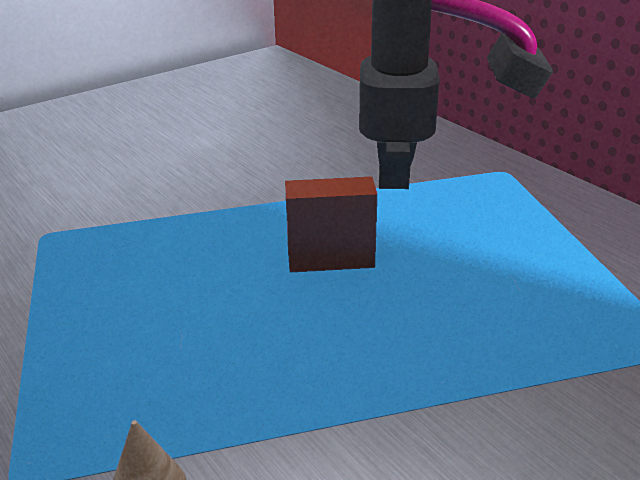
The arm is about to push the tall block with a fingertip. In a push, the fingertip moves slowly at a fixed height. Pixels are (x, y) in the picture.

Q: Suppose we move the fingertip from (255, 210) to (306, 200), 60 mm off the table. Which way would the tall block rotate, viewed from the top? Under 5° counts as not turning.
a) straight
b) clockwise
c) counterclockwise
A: a

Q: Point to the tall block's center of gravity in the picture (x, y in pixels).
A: (330, 224)
